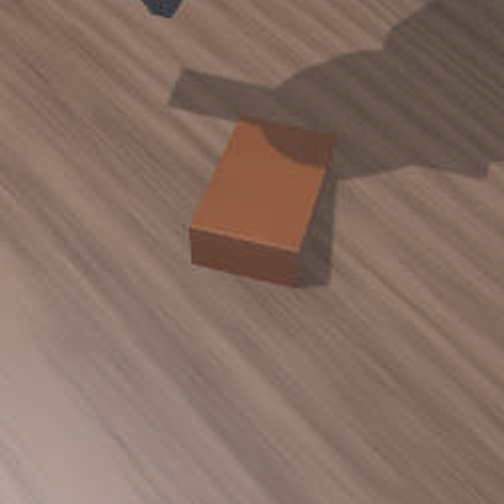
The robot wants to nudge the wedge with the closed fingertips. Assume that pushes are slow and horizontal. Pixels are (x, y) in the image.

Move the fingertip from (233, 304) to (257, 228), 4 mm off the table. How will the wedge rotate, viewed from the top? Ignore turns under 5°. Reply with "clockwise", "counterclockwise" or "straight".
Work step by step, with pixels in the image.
In the image, it goes mostly up.
The center of mass is at (260, 207). Projected to the push's height, it's at (260, 216).
The push's line passes through the center of mass.
Pushing up, through the center of mass, slides it with almost no turn.
Answer: straight
